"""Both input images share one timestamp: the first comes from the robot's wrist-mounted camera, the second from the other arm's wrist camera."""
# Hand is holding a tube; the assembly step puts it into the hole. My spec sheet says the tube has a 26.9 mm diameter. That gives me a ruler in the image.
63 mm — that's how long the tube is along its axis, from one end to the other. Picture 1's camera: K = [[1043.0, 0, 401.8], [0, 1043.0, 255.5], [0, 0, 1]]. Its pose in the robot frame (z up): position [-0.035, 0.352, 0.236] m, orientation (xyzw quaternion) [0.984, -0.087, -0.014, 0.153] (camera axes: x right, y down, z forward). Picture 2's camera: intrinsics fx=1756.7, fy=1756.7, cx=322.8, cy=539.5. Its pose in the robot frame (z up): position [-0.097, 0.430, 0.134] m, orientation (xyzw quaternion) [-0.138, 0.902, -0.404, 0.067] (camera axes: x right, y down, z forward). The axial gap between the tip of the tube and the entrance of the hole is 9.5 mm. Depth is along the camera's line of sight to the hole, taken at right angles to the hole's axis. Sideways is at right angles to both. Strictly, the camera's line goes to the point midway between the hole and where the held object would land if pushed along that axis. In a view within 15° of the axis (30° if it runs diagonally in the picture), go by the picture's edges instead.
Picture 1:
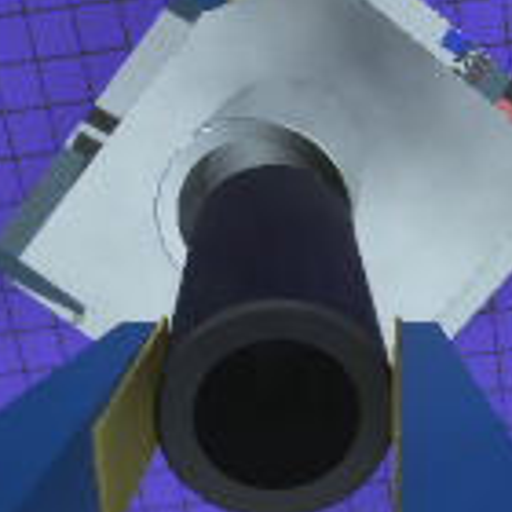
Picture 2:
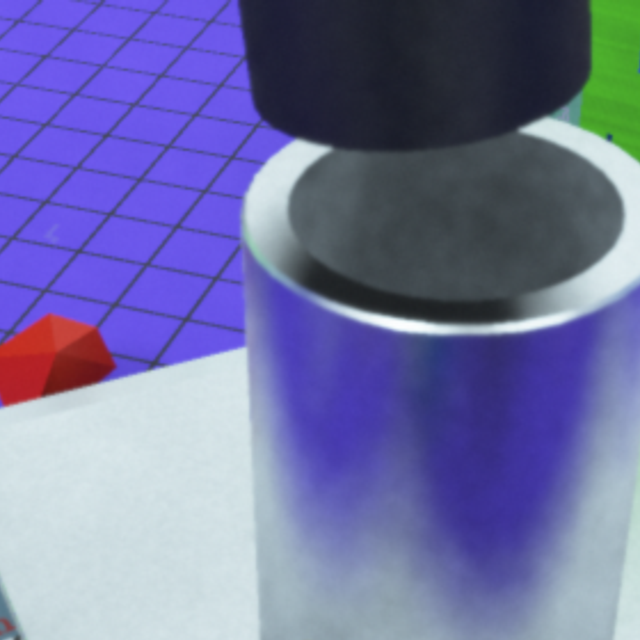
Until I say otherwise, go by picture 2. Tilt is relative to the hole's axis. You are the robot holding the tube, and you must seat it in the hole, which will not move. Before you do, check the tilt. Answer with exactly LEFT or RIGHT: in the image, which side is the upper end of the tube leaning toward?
LEFT
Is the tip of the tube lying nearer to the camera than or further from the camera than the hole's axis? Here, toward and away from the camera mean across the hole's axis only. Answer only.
Further
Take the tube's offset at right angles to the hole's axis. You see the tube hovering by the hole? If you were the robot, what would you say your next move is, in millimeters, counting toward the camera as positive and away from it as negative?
+3.5 mm
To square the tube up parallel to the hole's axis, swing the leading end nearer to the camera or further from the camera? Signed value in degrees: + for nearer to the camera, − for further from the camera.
-3
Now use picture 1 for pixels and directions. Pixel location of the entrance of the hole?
(254, 216)
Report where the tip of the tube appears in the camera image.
(273, 243)
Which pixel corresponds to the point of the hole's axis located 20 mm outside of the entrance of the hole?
(237, 250)
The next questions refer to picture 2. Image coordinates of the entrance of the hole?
(455, 205)
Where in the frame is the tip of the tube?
(420, 75)
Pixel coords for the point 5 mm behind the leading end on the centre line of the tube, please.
(415, 14)
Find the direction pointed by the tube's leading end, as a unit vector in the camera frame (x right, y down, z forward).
[0.11, 0.79, 0.61]
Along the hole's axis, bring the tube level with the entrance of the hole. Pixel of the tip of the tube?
(416, 182)
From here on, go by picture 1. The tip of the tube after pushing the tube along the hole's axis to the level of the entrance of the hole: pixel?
(280, 227)
